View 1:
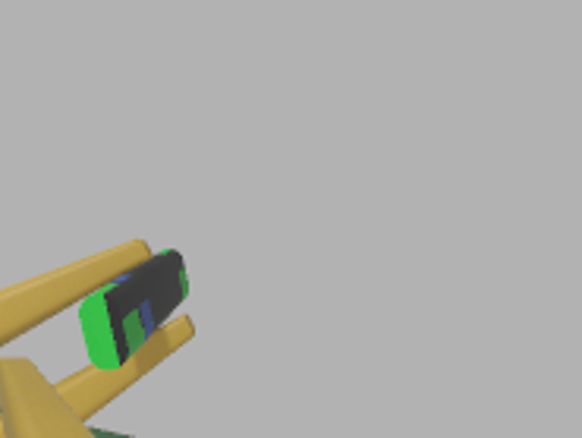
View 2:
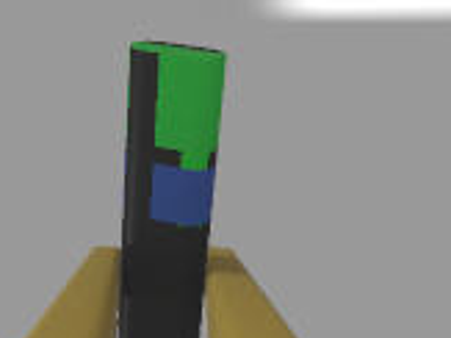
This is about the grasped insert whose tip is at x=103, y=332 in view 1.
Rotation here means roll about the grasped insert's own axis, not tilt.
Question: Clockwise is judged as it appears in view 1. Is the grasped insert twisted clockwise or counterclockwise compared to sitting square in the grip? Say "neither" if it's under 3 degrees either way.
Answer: clockwise
